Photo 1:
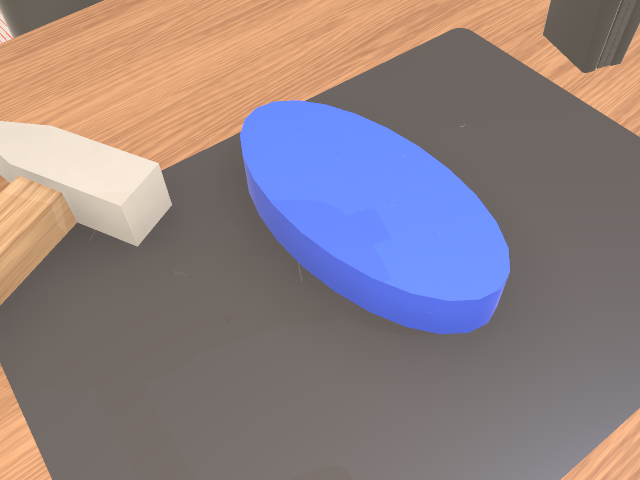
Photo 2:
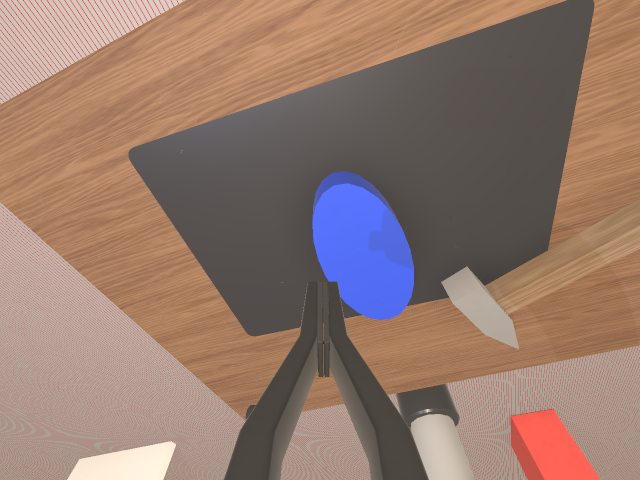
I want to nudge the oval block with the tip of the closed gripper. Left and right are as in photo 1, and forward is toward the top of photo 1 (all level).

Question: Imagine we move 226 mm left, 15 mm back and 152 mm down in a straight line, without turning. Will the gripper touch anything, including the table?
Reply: Yes
